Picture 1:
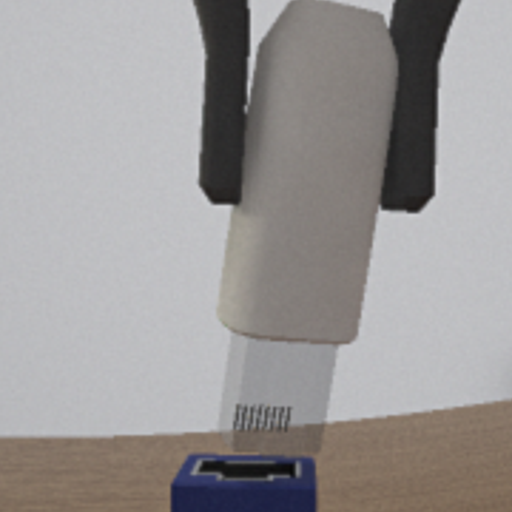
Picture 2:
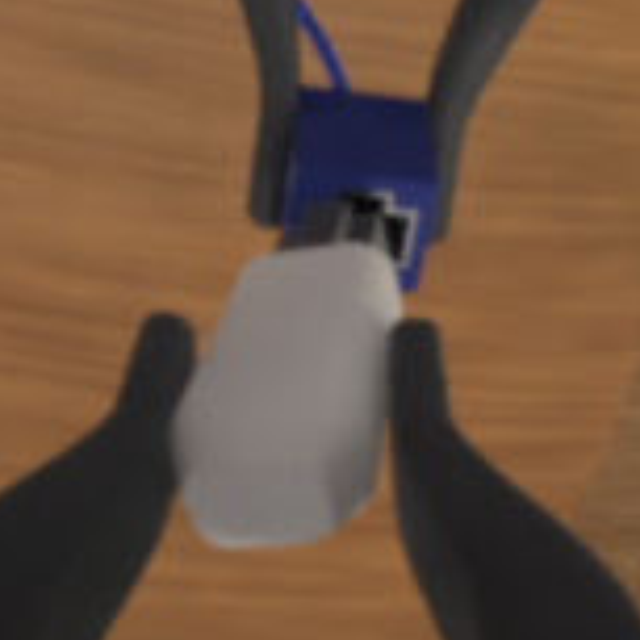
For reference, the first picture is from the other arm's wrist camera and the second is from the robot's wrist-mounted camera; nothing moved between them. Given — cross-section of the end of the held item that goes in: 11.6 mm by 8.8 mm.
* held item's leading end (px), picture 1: (267, 443)
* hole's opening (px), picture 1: (247, 468)
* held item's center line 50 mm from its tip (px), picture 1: (329, 49)
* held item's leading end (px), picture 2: (337, 243)
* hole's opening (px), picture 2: (357, 234)
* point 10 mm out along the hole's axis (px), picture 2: (359, 279)
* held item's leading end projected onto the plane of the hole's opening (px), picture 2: (336, 228)
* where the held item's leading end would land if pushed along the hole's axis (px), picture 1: (267, 470)

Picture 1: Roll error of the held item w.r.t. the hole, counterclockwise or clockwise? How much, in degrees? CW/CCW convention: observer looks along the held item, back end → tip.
counterclockwise, 21 deg

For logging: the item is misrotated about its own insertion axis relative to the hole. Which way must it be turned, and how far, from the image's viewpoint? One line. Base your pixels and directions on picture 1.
clockwise 21 degrees

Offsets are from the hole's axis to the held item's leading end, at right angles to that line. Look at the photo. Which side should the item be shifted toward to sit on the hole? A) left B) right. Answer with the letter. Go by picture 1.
A

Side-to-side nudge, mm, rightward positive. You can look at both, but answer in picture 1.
-2.6 mm

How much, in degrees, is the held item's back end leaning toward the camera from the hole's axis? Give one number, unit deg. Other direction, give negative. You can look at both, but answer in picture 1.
8

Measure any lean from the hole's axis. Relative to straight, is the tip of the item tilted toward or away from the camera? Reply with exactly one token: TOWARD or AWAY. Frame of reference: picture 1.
AWAY

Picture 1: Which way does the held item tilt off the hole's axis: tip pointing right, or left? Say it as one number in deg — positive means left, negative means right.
8

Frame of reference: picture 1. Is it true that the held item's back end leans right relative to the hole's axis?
yes

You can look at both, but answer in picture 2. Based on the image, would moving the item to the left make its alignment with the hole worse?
Yes

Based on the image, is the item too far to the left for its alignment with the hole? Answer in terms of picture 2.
Yes
